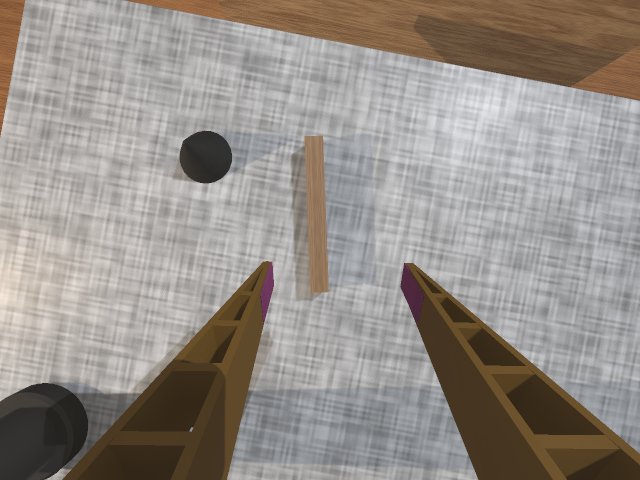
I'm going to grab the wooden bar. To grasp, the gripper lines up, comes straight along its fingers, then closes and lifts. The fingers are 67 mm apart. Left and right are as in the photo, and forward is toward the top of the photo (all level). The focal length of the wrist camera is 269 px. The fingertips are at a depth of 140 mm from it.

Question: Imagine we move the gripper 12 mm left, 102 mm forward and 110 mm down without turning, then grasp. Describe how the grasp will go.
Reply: The fingers miss it, and close on air.

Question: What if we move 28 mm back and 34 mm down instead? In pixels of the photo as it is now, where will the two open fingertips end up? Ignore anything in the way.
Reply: (282, 309) and (385, 310)

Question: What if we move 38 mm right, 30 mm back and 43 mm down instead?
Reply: (339, 309) and (437, 310)

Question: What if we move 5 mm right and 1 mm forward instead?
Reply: (282, 271) and (411, 272)

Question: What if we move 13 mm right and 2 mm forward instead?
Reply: (299, 269) and (427, 271)

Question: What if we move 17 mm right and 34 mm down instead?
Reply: (308, 266) and (412, 267)

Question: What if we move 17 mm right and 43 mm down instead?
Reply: (309, 265) and (408, 266)

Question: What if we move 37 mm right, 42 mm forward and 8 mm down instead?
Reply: (342, 194) and (464, 196)

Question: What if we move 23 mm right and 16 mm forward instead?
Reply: (318, 242) and (447, 244)
